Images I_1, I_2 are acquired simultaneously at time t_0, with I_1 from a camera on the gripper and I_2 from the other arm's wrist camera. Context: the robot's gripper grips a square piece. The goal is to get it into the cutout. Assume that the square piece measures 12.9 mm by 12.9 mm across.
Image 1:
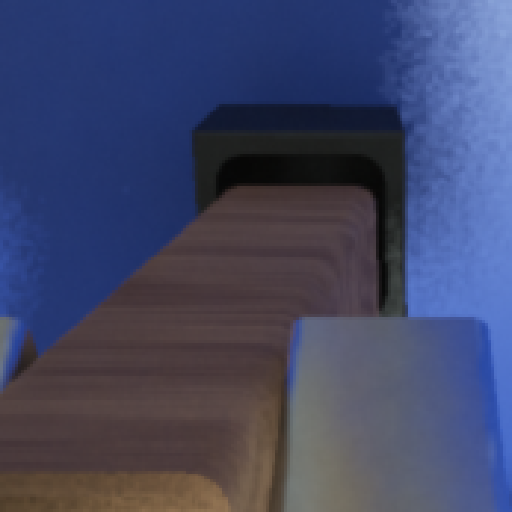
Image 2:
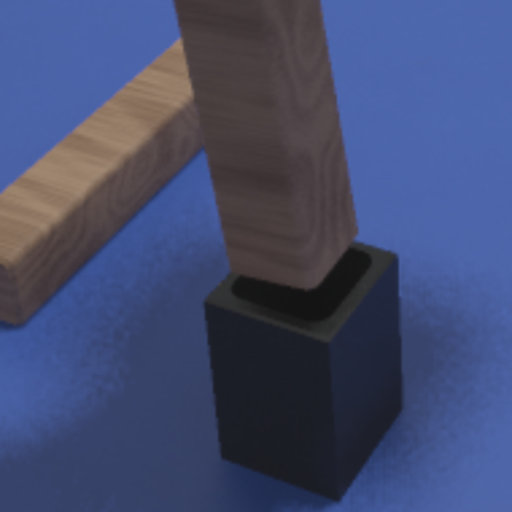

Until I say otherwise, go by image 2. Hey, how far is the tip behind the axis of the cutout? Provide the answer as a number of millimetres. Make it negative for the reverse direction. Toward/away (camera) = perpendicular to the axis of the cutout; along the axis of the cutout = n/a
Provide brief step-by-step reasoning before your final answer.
Tip at [295, 254], cutout at [302, 274]
Gap along the axis ≈ 4.3 mm
Pushed straight in, it lands at [297, 280]
Its miss has a component of 5.1 px toward the viewer
Scale that way ≈ 5.1 px/mm
Offset = 5.1 / 5.1 = 1.0 mm
=> -1.0
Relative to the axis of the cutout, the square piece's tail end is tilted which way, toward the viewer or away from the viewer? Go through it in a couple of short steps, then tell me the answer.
Tip at [295, 254]
30 mm back along its center line: [258, 54]
If it were straight, that would be at [281, 57]
The difference has a component of 5.7 px away from the viewer
At about 4.5 px/mm, that's 5.7 / 4.5 = 1.3 mm
Its tail end leans asin(1.3 / 30) = 2° that way, so its tip points toward the viewer
=> Away
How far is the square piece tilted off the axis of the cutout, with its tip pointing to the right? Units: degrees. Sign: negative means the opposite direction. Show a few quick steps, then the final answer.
Tip at [295, 254]
30 mm back along its center line: [258, 54]
If it were straight, that would be at [281, 57]
The difference has a component of 22.7 px to the left
At about 8.45 px/mm, that's 22.7 / 8.45 = 2.7 mm
Its tail end leans asin(2.7 / 30) = 5° that way, so its tip points to the right
=> 5
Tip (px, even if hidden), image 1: [302, 261]
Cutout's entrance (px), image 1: [303, 238]
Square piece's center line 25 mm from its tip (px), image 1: [256, 335]
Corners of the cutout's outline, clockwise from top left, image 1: [214, 153], [385, 153], [387, 319], [223, 321]
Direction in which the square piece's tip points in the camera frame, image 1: [0.00, -0.36, 0.93]
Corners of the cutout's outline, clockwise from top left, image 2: [283, 226], [379, 255], [323, 326], [223, 293]
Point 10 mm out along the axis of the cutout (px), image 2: [298, 213]
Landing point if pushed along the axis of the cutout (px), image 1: [303, 252]
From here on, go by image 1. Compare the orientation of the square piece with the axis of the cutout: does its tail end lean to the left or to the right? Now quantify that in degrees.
Left, 6°
